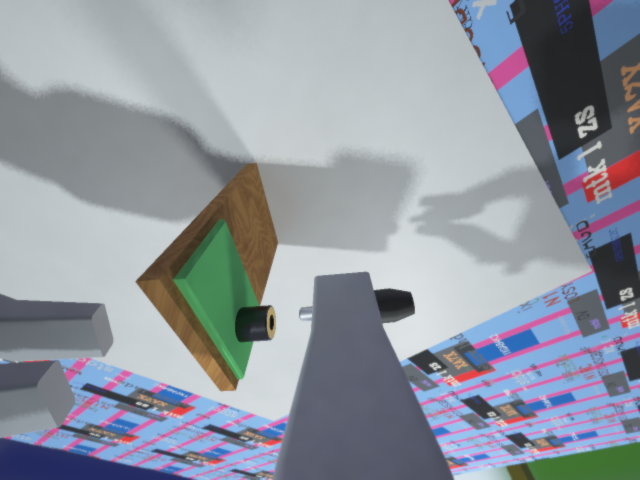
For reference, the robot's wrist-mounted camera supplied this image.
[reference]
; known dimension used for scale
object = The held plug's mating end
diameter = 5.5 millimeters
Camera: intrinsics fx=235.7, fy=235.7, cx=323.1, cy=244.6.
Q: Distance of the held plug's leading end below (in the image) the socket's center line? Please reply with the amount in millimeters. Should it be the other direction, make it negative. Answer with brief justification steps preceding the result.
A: Tip at (300, 314), socket at (271, 322)
Gap along the axis ≈ 12.2 mm
Pushed straight in, it lands at (269, 316)
Its miss has a component of 5.5 px toward the top of the picture
Scale that way ≈ 2.65 px/mm
Offset = 5.5 / 2.65 = 2.1 mm
Final answer: -2.1
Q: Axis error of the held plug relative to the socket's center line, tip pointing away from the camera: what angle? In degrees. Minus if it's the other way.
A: 6
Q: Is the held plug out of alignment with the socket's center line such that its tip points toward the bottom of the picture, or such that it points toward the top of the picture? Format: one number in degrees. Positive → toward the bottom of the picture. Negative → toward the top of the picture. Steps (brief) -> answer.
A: Tip at (300, 314)
30 mm back along its center line: (378, 306)
If it were straight, that would be at (378, 309)
The difference has a component of 2.6 px toward the top of the picture
At about 2.79 px/mm, that's 2.6 / 2.79 = 0.9 mm
Its tail end leans asin(0.9 / 30) = 2° that way, so its tip points toward the bottom of the picture
Final answer: 2
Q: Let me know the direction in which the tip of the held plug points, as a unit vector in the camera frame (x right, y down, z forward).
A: [-0.98, 0.15, 0.16]
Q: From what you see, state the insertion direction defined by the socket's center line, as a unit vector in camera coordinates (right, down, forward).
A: [-0.99, 0.09, 0.07]
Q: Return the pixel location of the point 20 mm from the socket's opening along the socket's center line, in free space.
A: (321, 318)
